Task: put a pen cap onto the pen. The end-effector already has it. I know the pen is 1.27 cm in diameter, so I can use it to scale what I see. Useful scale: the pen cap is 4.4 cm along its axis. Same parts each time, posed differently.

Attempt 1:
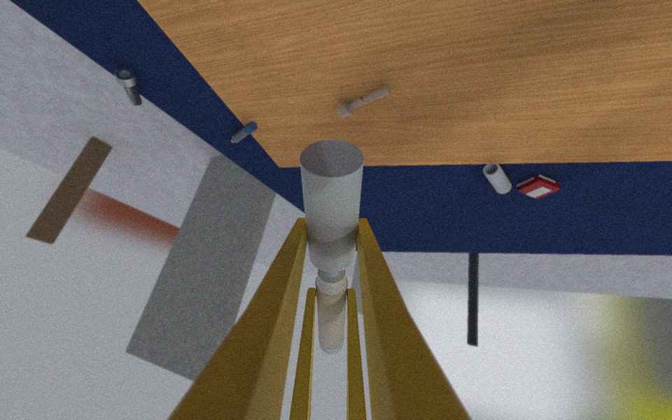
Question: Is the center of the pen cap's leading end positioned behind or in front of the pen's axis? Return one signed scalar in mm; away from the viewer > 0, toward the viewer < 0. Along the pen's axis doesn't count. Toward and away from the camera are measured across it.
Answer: +0.2
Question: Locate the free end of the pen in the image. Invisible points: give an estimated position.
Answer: x=331, y=263
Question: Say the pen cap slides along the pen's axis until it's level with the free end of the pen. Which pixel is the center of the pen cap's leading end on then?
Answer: x=332, y=262

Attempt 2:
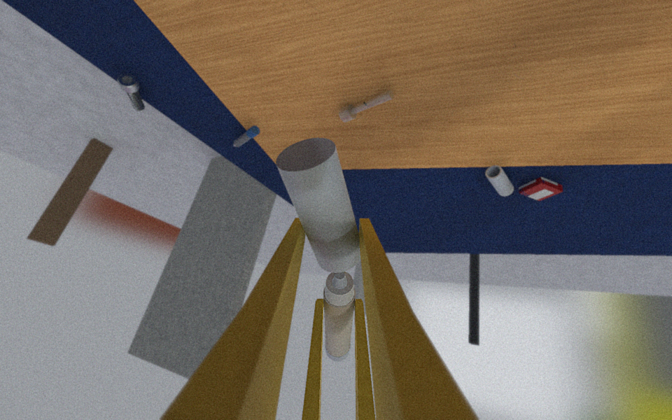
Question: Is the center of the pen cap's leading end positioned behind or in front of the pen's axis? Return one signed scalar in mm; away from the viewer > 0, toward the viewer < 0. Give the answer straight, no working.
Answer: +1.9
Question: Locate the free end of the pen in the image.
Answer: x=339, y=275
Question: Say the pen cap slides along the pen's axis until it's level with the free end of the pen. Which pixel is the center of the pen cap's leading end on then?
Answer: x=339, y=270

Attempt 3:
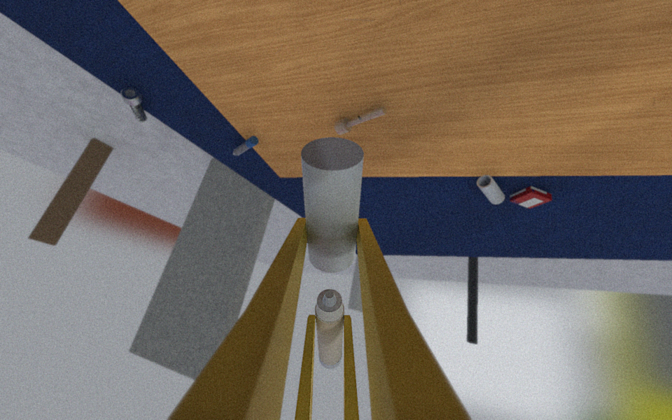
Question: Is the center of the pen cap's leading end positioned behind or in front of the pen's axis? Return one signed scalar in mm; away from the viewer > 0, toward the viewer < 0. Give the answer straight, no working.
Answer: +1.7
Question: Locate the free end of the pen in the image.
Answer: x=329, y=294
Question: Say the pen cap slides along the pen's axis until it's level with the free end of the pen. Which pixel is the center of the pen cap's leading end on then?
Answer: x=332, y=290

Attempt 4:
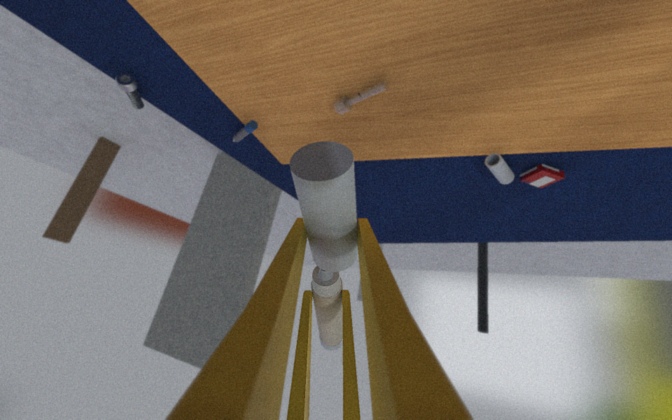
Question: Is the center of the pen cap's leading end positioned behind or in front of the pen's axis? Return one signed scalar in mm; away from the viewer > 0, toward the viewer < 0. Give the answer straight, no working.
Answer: -0.7
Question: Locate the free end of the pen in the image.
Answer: x=325, y=267
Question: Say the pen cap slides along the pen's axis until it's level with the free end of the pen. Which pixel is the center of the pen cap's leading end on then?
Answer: x=336, y=267

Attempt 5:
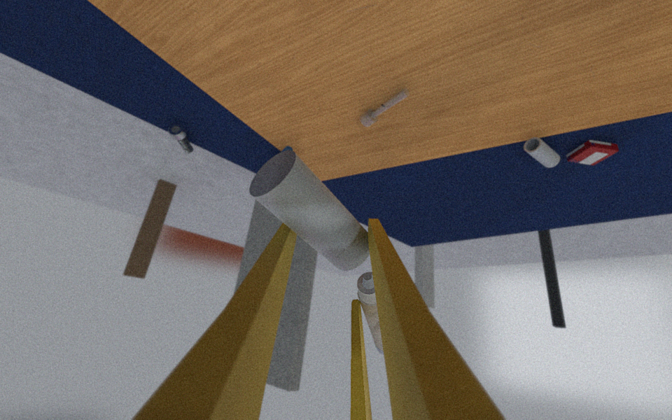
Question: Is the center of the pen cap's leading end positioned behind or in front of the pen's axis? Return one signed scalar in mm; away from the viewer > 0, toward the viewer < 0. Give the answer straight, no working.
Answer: -3.5
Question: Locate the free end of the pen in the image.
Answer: x=367, y=276
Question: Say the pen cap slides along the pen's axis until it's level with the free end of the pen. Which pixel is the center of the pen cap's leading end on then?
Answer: x=363, y=285

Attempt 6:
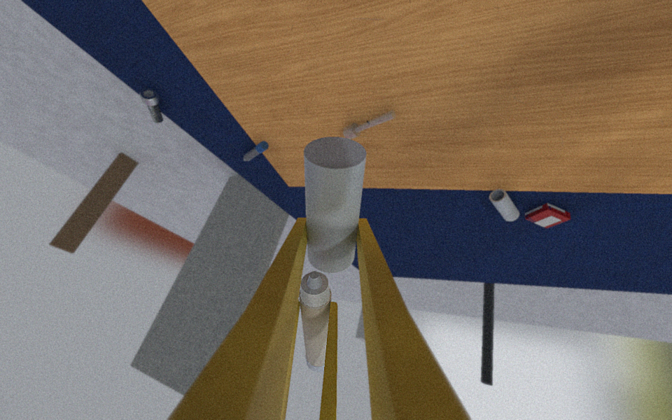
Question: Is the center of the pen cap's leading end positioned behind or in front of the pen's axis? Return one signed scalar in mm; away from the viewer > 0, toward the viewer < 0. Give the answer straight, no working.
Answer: +0.1
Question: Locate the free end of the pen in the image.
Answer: x=314, y=274
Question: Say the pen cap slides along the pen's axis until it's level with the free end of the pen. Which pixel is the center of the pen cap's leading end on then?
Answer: x=330, y=273

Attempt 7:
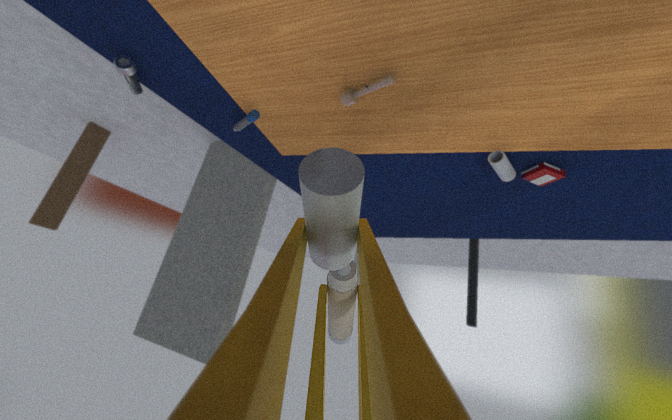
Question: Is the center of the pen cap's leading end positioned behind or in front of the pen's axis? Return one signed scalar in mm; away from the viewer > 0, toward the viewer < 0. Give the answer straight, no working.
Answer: +0.5
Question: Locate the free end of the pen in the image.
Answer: x=343, y=261
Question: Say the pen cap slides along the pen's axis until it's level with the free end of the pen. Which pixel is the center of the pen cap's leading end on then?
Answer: x=332, y=260

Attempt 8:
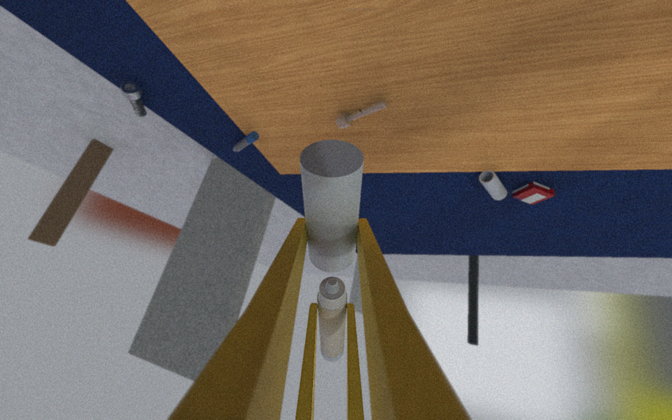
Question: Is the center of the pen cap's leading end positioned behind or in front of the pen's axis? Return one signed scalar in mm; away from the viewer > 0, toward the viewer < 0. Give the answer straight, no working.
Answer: 0.0
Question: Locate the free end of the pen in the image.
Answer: x=332, y=281
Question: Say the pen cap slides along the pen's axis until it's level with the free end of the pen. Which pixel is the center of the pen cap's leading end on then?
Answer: x=332, y=281
